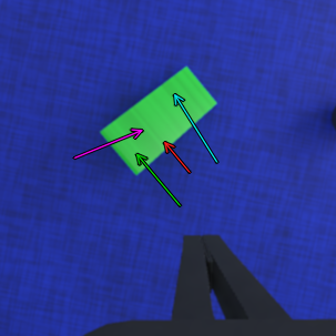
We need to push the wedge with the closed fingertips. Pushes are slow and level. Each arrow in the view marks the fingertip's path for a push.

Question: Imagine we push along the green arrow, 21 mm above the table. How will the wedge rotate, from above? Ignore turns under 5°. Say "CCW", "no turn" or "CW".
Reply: CW
